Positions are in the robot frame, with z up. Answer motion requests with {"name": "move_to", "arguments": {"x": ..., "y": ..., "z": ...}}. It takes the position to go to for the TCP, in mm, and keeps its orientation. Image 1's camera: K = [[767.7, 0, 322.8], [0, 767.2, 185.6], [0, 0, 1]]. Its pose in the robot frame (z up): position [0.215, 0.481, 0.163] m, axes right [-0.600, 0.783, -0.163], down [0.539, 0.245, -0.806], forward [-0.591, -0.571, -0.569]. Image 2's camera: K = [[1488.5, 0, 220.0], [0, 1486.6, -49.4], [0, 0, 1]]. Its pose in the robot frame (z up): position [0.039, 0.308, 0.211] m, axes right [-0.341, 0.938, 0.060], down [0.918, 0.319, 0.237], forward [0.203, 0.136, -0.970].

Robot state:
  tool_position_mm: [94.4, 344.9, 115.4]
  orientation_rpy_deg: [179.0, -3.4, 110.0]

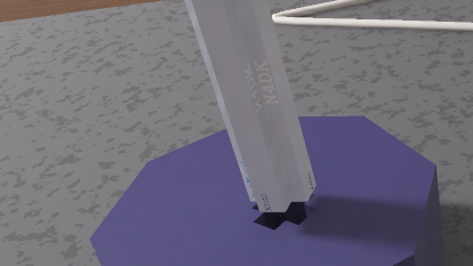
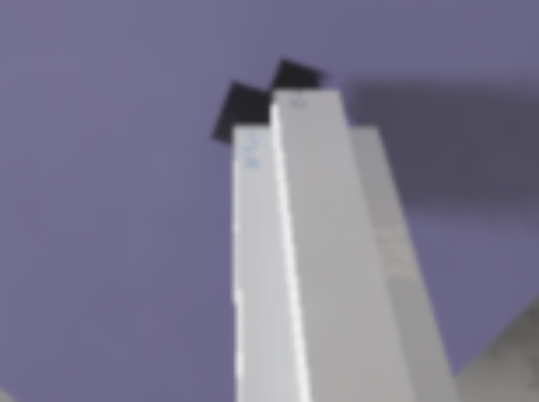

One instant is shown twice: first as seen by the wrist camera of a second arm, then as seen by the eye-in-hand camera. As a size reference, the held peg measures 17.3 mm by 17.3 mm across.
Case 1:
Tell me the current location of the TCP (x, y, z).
[94.4, 344.9, 115.4]
